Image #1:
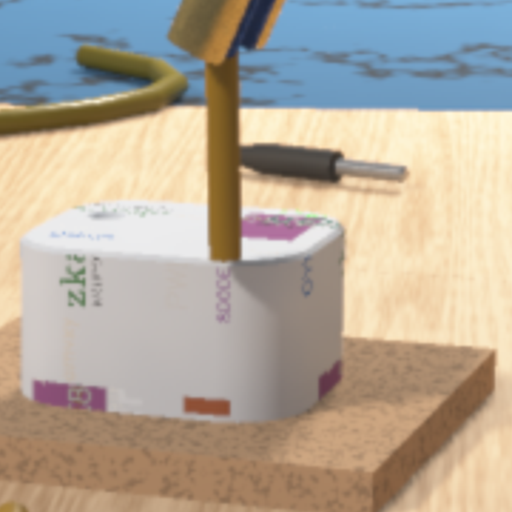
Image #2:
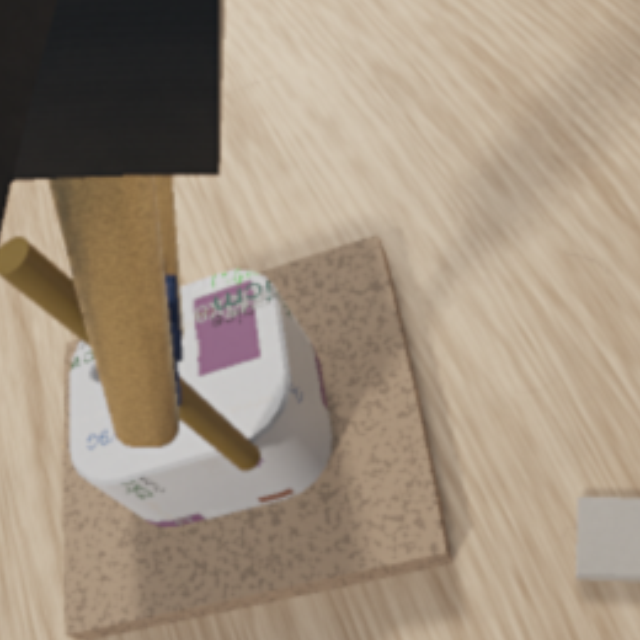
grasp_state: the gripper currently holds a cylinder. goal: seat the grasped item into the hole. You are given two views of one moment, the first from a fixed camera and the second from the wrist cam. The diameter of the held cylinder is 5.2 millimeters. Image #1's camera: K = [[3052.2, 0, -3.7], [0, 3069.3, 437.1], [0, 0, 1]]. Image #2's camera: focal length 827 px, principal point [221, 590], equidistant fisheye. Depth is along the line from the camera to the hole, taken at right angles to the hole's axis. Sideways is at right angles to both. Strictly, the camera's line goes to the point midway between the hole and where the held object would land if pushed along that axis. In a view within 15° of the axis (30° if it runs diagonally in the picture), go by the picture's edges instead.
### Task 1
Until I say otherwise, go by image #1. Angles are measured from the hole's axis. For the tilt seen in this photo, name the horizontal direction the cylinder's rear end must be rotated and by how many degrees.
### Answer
Right, 2°

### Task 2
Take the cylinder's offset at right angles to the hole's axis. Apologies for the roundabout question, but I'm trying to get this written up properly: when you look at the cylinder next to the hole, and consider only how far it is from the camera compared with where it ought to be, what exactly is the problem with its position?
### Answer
It's too close to the camera

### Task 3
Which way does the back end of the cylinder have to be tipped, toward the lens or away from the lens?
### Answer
Away from the lens

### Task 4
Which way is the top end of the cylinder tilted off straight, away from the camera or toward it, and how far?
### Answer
Toward the camera, 2 degrees

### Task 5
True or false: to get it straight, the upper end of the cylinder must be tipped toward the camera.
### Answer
False

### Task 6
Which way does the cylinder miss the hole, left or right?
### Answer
right

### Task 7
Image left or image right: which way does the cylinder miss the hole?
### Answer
Image right

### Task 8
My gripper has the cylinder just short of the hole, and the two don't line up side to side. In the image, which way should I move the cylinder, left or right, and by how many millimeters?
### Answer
Left, 18.9 mm
